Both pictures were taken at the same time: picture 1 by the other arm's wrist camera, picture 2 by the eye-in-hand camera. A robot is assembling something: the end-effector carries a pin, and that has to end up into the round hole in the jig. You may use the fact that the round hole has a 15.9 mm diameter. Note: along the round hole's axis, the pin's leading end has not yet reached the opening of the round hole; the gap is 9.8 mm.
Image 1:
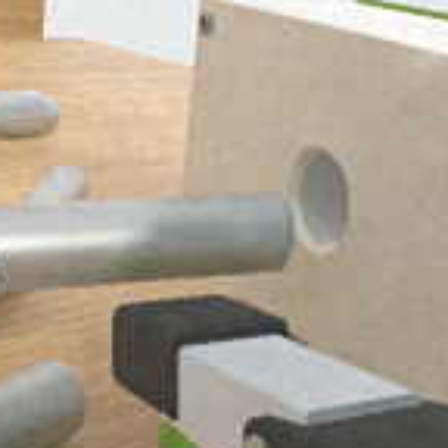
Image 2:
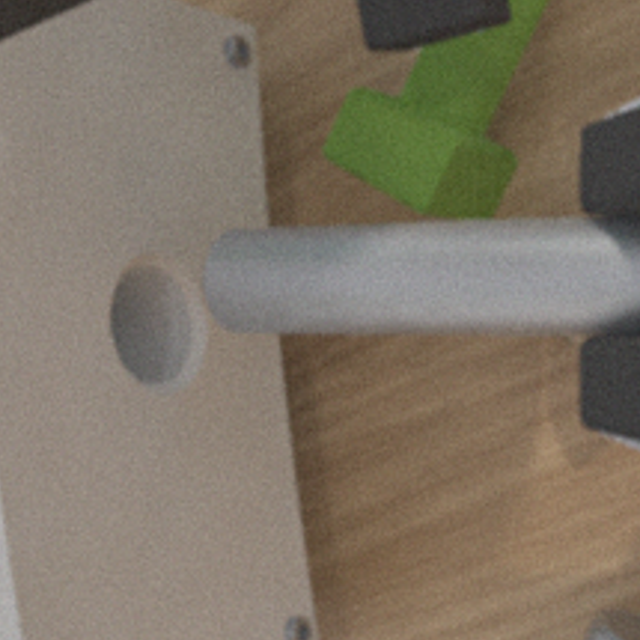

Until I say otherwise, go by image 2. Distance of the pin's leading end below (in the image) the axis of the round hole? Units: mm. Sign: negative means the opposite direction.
-3.8
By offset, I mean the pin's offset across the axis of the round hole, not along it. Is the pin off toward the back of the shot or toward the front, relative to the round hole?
Toward the back
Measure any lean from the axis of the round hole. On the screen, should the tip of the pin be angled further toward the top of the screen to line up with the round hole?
No
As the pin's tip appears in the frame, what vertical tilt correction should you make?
Tip tilted down
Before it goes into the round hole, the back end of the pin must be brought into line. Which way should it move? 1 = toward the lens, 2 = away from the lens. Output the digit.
1
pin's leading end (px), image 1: (279, 231)
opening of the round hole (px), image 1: (316, 199)
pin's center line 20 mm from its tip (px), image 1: (165, 238)
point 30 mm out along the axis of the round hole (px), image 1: (160, 207)
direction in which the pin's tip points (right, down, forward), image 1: [0.95, -0.02, 0.30]
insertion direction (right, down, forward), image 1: [0.91, 0.01, 0.42]
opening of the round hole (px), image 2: (160, 323)
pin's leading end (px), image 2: (230, 281)
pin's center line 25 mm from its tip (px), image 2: (397, 278)
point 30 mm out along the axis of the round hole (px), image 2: (344, 293)
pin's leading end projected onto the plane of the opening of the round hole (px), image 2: (175, 291)
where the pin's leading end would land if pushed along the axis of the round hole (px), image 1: (328, 227)
